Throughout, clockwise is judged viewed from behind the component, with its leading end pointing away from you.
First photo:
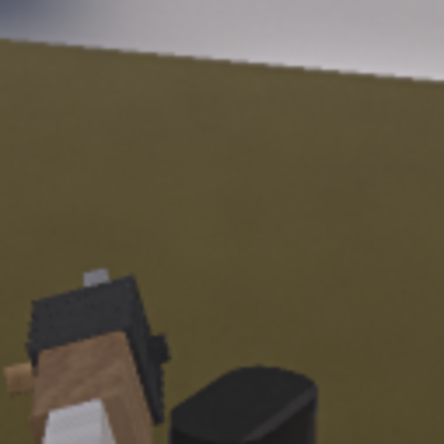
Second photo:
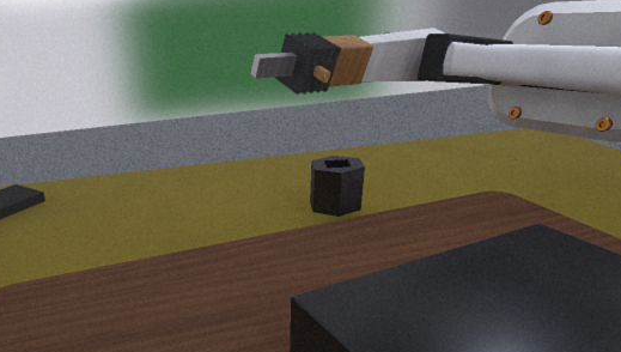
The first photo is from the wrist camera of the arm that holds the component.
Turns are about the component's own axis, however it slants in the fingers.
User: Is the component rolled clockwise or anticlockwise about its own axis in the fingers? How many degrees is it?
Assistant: Anticlockwise, 18.2°
